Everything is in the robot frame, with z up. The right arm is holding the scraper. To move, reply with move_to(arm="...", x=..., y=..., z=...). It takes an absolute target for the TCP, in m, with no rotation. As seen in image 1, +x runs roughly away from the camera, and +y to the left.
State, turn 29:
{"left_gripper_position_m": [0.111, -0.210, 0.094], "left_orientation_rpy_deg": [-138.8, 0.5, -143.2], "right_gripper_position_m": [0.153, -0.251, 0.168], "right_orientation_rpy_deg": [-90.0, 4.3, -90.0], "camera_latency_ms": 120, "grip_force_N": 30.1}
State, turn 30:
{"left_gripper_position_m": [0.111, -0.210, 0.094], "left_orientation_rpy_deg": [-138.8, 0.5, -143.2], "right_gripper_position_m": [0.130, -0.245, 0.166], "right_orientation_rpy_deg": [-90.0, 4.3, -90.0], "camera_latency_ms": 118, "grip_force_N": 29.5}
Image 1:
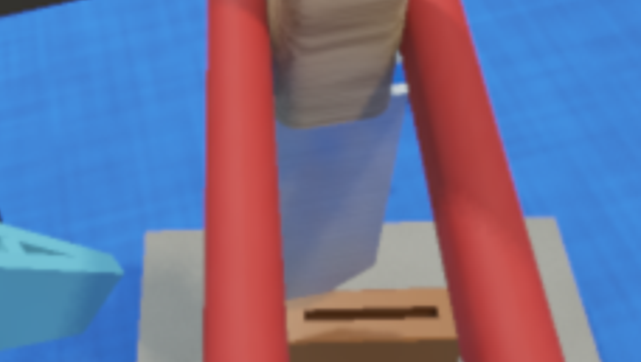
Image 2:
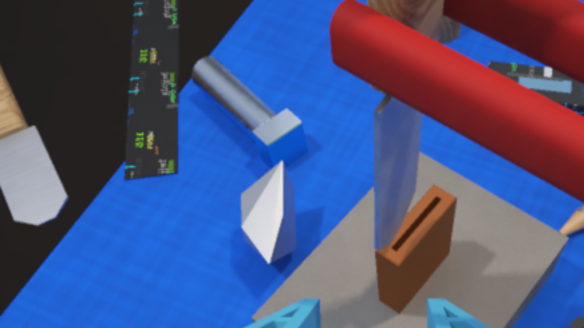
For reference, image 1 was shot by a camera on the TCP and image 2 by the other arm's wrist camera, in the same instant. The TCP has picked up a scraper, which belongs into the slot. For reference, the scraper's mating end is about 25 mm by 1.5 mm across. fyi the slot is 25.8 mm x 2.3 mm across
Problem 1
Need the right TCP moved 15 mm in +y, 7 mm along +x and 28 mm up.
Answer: move_to(arm="right", x=0.137, y=-0.230, z=0.194)
